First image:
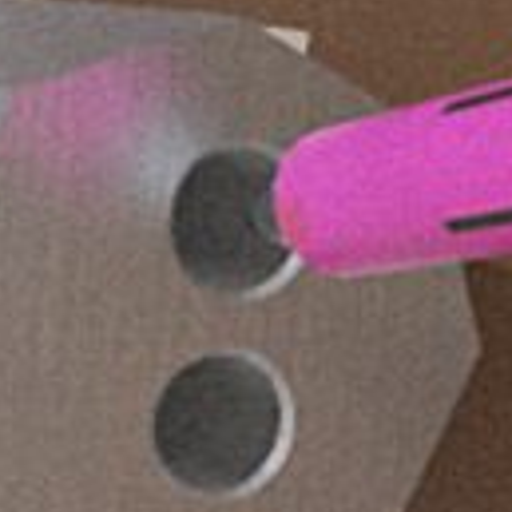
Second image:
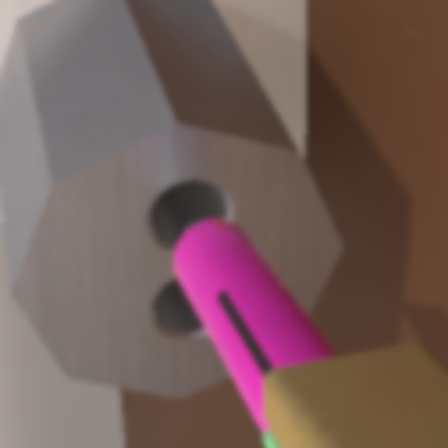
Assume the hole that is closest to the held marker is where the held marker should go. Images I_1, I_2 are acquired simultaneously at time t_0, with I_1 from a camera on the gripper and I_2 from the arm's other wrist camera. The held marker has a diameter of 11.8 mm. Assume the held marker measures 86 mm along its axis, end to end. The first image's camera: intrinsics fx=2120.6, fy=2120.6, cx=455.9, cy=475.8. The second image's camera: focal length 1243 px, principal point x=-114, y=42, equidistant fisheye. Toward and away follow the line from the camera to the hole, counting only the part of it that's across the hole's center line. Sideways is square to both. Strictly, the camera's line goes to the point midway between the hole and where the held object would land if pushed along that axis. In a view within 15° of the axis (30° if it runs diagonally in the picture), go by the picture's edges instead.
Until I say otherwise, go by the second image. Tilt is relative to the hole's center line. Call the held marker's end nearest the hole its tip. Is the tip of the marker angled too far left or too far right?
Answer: Too far left
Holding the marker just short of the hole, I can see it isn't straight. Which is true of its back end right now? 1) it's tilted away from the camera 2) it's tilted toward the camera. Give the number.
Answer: 2
